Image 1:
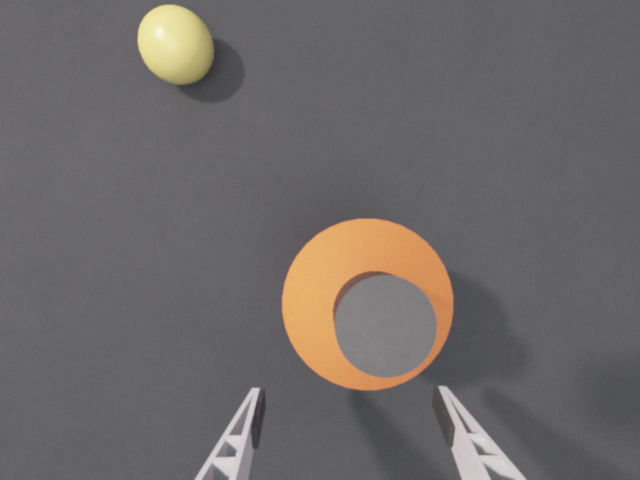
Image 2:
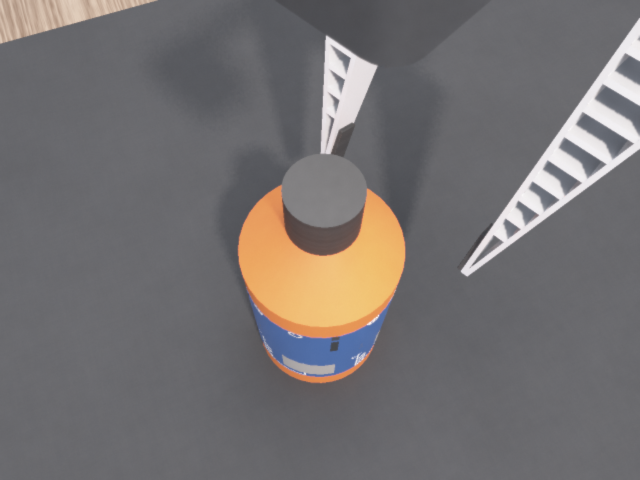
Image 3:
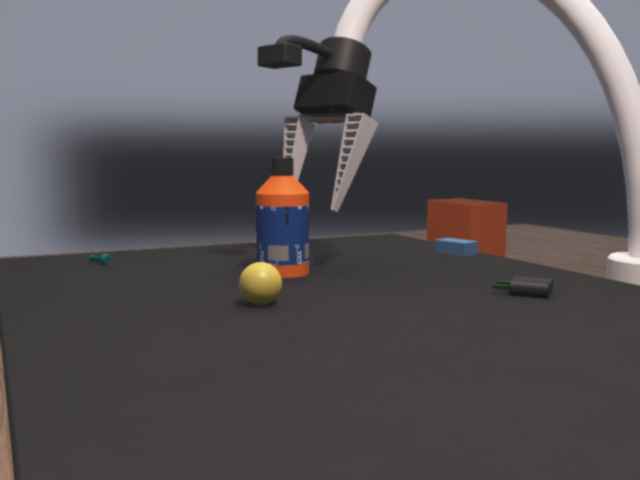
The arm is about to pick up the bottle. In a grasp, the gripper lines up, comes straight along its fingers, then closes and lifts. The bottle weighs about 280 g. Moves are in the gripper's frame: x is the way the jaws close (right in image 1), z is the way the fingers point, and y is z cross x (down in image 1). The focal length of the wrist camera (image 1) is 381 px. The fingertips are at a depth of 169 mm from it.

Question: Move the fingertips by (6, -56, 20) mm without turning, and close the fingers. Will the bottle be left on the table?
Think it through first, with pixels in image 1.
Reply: Open fingertips: (277, 263) and (442, 260)
Their height above the table: 78 mm
Way in: clear.
The fingers overlap it by 72 mm from their tips.
Width at the pads: 64 mm
Once gripped, the pads press on it about 10° from head-on.
Weight: about 280 g
Center of mass: (357, 291)
The pads can hold that.
Answer: No

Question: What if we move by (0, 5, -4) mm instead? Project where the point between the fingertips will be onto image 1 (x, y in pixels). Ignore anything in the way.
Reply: (349, 411)

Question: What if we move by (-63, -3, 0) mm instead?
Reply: (206, 391)

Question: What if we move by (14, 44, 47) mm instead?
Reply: (365, 400)

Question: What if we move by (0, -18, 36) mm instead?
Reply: (344, 318)

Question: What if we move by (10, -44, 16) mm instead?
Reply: (369, 290)

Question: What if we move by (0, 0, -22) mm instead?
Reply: (352, 437)

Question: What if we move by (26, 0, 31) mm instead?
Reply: (394, 354)
